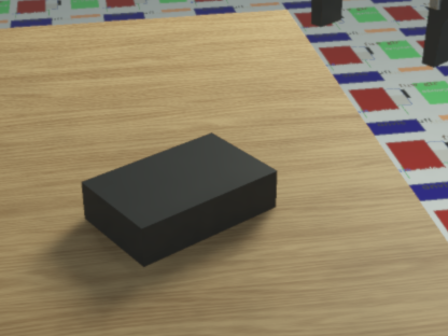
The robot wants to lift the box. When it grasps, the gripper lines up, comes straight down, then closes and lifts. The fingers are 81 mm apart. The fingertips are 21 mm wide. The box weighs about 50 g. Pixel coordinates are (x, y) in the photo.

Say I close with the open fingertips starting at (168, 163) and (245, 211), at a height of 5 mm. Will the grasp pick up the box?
No.
